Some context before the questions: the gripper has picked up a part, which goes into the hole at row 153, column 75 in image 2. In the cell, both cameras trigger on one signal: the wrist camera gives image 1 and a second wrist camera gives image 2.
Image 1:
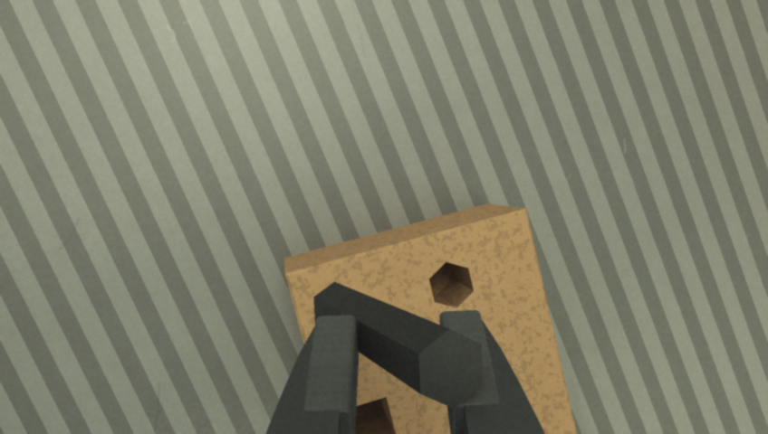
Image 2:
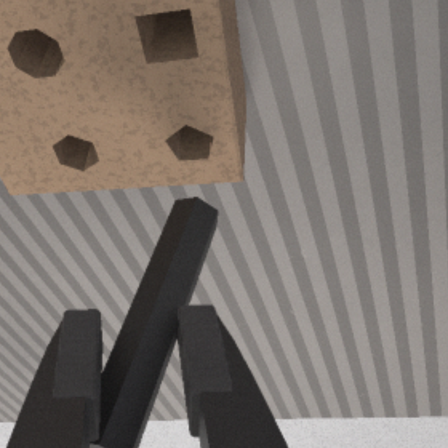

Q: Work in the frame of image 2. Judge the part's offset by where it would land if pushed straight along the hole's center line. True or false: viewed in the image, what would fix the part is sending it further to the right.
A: False

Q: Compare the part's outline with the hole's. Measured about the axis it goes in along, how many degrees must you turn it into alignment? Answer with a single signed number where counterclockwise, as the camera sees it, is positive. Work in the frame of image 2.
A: +12 degrees

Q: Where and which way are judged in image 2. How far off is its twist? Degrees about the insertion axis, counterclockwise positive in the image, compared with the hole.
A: -12

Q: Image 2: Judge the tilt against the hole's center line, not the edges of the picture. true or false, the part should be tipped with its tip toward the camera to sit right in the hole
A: false

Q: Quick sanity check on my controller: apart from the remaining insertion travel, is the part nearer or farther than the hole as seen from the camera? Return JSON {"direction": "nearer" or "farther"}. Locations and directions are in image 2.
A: {"direction": "nearer"}

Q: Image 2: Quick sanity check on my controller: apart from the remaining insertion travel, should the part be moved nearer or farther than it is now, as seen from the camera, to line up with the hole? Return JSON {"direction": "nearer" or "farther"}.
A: {"direction": "farther"}

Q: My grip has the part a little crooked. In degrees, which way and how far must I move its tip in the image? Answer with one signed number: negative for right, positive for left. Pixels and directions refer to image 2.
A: 11°
